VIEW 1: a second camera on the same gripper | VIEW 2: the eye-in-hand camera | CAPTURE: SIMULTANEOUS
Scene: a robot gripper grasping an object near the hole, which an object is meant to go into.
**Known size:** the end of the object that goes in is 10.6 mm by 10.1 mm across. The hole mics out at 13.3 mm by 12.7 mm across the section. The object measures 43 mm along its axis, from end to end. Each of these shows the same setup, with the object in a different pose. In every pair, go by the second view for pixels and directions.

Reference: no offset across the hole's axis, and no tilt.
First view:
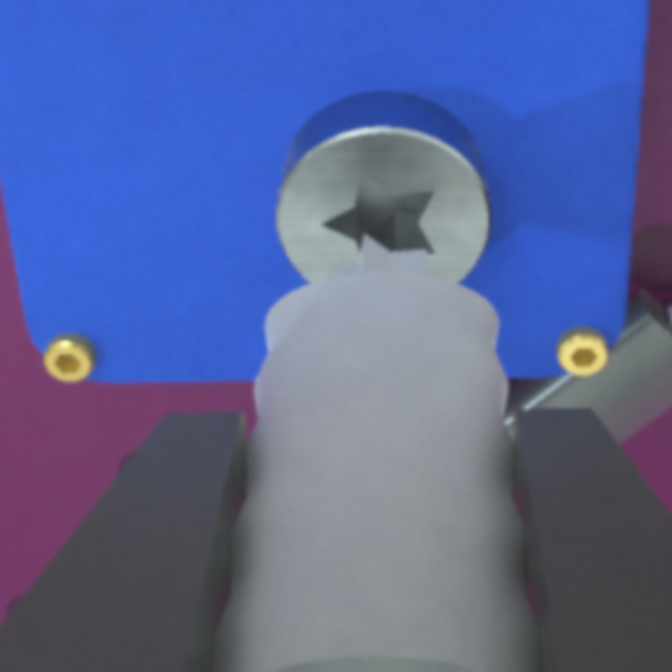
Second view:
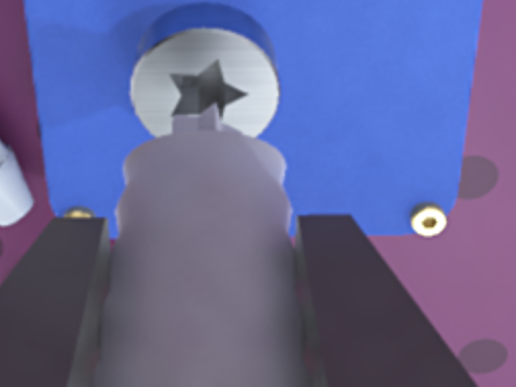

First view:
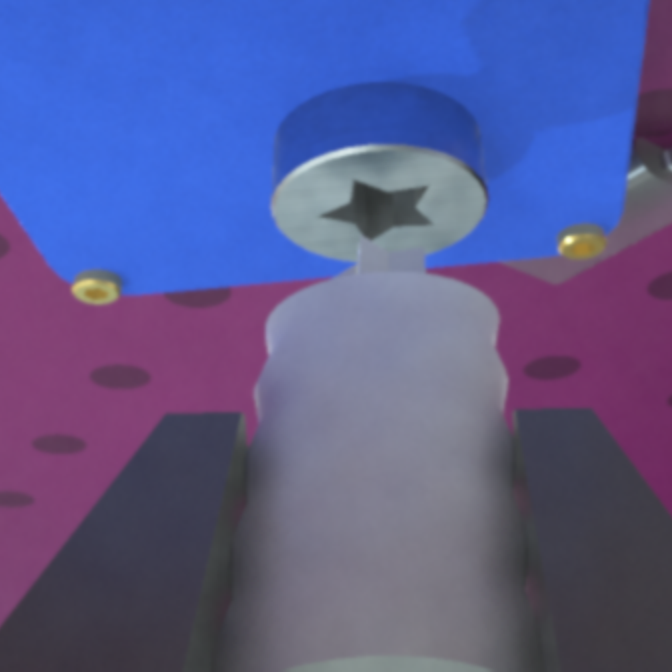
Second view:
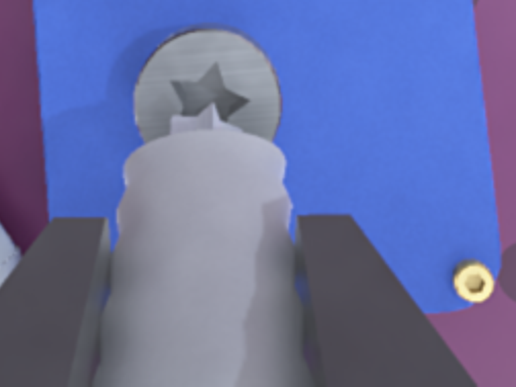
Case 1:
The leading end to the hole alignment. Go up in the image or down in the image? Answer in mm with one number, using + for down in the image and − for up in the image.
-2.0

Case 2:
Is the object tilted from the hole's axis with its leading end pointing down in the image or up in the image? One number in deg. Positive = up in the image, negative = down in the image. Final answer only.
24

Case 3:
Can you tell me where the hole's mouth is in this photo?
x=207, y=104

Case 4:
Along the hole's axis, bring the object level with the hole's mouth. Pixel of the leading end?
x=208, y=116

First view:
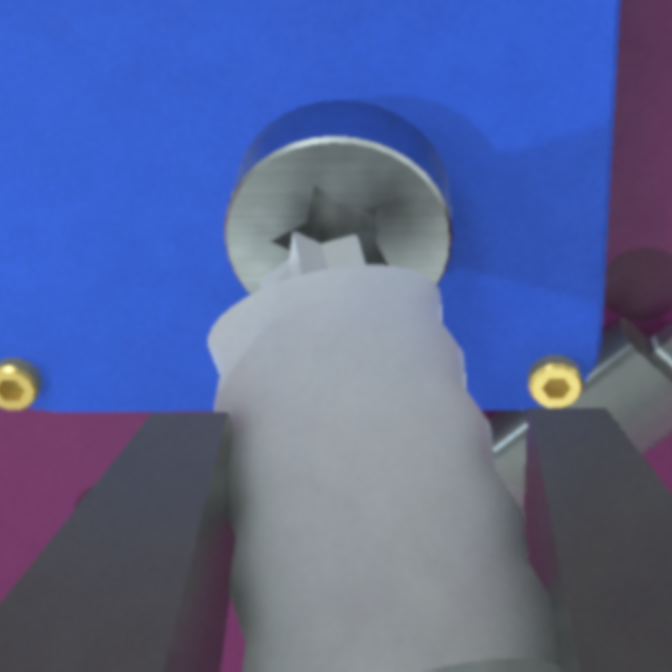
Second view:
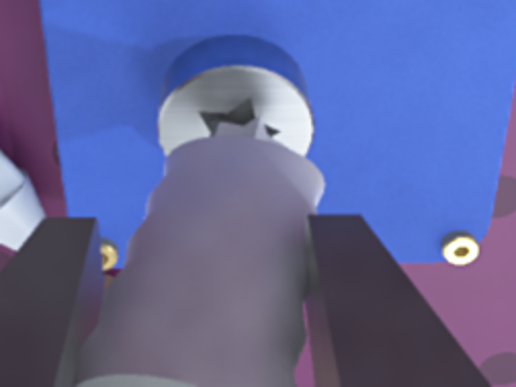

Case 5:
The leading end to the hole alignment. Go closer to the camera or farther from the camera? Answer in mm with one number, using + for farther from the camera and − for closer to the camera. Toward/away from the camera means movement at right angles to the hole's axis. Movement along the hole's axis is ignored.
0.7

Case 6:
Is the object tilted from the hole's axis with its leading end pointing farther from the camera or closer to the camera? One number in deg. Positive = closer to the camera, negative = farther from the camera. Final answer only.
-7

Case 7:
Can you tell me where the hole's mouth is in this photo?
x=235, y=132

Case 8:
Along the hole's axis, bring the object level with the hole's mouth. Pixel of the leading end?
x=250, y=128

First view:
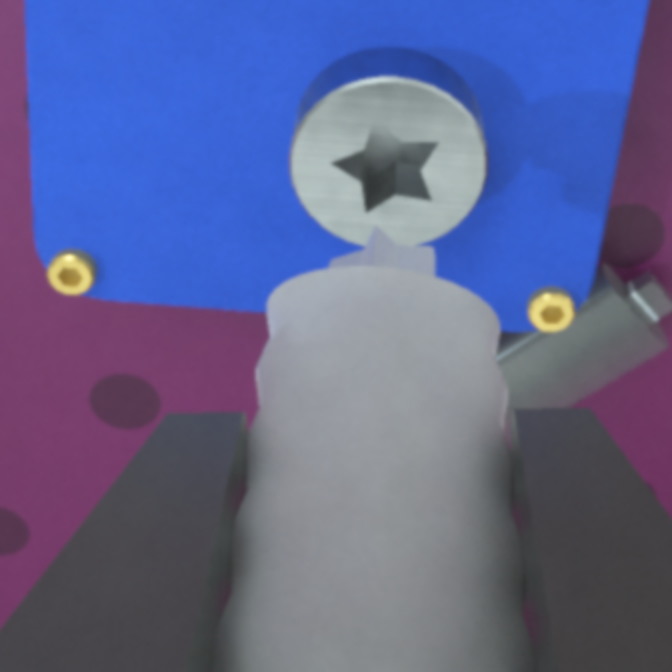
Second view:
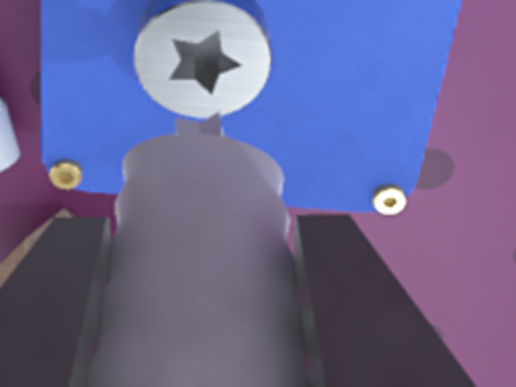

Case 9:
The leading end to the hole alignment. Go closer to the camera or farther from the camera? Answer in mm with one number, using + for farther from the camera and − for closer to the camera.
-0.6

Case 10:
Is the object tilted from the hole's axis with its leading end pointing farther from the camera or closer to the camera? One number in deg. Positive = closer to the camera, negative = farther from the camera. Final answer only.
-3

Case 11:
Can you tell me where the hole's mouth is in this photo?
x=202, y=62

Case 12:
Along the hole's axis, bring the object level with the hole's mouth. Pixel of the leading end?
x=204, y=65
